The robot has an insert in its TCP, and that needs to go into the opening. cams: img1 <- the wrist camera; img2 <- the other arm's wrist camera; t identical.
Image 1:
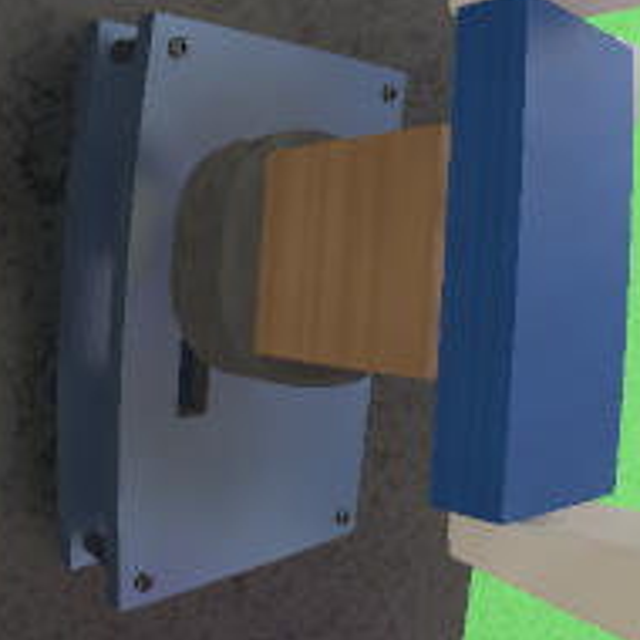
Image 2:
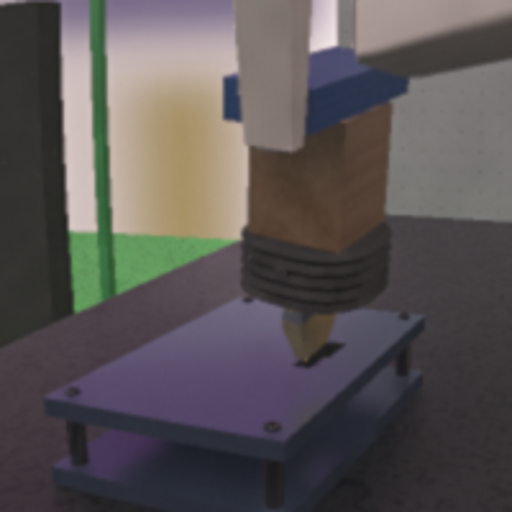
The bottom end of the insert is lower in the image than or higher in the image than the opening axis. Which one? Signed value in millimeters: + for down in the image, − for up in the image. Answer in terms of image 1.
-16
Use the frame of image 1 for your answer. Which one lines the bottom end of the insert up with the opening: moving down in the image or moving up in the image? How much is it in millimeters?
16 mm down
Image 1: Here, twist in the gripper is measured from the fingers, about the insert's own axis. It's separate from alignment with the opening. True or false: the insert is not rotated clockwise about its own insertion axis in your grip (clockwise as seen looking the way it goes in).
False
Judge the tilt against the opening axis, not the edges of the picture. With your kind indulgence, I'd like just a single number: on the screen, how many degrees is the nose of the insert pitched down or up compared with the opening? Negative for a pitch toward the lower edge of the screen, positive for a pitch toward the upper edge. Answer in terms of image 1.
-7°
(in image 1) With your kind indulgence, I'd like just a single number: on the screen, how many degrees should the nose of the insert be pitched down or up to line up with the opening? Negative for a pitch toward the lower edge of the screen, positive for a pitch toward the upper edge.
+7°
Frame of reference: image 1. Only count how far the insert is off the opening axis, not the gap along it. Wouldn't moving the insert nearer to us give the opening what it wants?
No
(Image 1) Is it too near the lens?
Yes
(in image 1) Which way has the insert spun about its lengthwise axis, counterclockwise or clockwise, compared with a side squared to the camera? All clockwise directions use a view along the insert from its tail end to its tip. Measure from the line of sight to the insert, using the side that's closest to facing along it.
clockwise
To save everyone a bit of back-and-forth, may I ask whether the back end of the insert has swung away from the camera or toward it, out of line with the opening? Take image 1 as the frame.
Toward
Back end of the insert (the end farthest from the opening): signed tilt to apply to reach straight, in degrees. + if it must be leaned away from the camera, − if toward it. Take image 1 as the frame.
9°
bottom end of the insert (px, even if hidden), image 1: [205, 259]
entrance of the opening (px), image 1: [195, 352]
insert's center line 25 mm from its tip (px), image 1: [292, 259]
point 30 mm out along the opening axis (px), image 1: [306, 396]
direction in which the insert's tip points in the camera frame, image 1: [-0.72, 0.00, 0.70]
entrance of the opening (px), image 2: [320, 354]
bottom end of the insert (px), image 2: [312, 348]
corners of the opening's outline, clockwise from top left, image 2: [290, 366], [325, 340], [347, 343], [314, 369]
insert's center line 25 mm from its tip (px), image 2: [316, 260]
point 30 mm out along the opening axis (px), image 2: [320, 251]
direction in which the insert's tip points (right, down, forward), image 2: [-0.04, 0.89, 0.45]
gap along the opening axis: 8 mm
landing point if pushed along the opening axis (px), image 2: [312, 377]
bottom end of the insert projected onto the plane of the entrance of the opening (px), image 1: [179, 252]
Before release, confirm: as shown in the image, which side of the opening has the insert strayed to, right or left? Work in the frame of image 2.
Left
